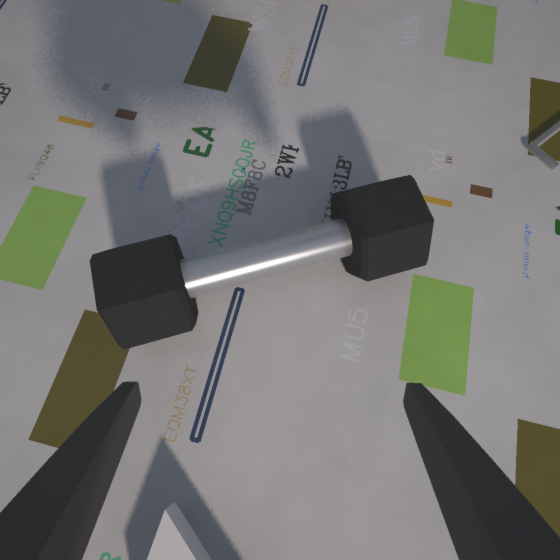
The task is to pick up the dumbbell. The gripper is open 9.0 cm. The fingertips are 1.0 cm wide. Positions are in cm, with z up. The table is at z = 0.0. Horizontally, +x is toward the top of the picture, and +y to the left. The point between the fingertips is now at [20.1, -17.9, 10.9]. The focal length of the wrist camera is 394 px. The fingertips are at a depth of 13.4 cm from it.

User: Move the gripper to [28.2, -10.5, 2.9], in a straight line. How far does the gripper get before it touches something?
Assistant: About 12.2 cm
